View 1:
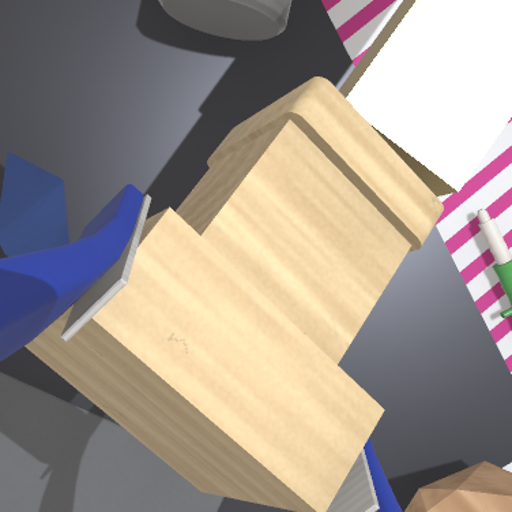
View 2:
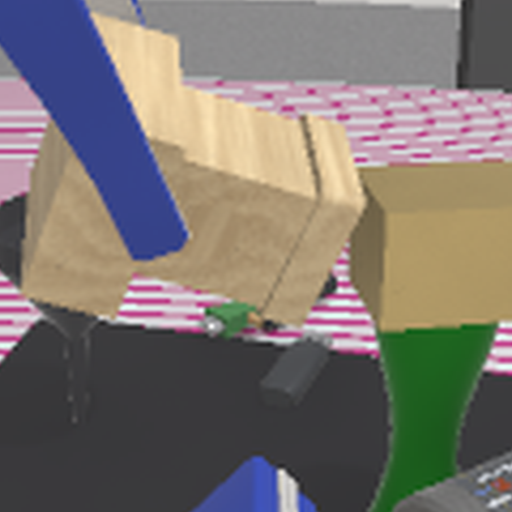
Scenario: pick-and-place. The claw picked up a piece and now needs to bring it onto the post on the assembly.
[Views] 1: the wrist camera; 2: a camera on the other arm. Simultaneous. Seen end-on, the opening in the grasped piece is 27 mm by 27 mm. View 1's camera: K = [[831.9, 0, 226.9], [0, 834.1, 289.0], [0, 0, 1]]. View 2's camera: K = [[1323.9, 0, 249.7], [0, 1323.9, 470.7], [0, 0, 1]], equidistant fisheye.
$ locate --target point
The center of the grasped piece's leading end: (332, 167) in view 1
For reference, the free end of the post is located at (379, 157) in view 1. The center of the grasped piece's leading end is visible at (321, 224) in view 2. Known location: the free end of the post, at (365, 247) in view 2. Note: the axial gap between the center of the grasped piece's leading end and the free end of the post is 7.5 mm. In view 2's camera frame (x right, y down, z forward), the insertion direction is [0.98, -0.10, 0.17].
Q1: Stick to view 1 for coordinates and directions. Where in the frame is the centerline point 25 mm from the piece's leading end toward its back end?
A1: (259, 270)
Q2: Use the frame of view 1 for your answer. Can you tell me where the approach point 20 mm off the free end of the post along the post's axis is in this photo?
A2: (317, 245)
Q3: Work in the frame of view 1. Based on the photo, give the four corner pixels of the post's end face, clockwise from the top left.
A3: (311, 127), (343, 102), (458, 191), (410, 203)
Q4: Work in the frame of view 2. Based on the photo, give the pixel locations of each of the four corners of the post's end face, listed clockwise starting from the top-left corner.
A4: (352, 166), (387, 213), (379, 331), (347, 277)
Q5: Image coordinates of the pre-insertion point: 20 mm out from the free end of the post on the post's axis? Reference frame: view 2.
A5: (267, 254)
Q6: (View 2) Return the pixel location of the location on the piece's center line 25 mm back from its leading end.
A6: (205, 190)
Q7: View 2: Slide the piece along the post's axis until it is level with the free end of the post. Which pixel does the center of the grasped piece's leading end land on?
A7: (357, 222)
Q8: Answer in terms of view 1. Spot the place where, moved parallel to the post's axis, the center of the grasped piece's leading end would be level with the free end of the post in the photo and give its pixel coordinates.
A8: (356, 133)
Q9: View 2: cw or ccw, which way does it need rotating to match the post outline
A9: ccw
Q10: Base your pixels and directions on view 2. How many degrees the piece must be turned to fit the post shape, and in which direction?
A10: 11.6° counterclockwise
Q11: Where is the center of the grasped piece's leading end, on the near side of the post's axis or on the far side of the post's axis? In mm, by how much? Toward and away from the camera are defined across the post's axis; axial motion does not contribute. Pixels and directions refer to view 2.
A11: 4.7 mm to the far side
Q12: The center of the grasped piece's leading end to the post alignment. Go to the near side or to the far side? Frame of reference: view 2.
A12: near side
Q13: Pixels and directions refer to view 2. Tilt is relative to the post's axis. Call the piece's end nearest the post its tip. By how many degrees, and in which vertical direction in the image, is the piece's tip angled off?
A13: 19.3° down
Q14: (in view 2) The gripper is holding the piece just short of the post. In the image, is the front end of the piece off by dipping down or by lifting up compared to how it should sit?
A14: down
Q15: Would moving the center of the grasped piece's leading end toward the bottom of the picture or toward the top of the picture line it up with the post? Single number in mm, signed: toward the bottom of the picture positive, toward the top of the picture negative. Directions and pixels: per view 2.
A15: 5.1
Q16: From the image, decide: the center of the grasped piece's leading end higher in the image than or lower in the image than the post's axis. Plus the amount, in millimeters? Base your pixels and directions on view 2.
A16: 5.1 mm higher
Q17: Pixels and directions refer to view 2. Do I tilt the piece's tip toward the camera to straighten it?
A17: Yes.
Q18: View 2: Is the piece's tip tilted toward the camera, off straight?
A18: No.
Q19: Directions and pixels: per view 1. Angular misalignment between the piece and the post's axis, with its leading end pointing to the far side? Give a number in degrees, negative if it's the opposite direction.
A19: 20.4
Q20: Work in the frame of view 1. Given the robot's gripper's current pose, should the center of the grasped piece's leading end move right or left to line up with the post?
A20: right
